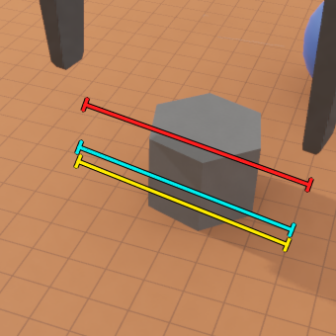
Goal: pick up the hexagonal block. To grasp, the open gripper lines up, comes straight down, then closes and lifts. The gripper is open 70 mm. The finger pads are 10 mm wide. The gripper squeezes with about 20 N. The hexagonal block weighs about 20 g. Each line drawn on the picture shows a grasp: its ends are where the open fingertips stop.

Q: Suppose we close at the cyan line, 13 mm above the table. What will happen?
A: It slips out as the fingers close.
